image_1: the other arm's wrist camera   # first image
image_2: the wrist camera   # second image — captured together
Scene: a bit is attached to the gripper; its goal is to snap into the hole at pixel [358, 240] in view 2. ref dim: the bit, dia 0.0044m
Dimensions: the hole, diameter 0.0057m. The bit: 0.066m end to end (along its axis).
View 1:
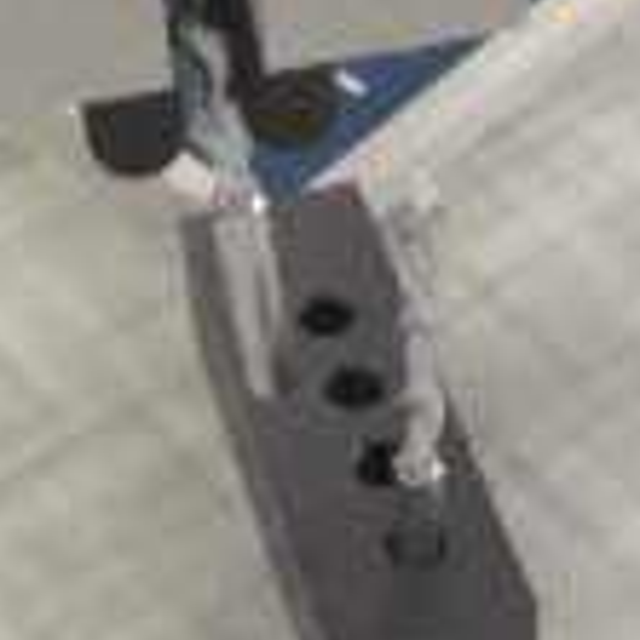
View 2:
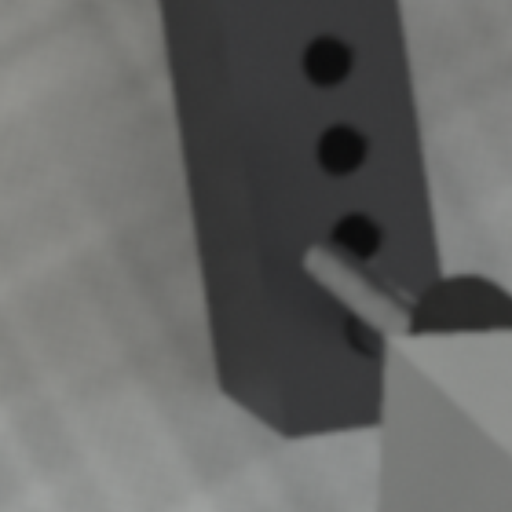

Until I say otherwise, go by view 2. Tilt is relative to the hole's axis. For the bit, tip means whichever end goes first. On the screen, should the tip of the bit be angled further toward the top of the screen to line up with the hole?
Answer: No

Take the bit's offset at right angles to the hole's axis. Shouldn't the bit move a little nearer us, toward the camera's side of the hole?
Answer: No

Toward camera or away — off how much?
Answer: 10.1 mm toward the camera.
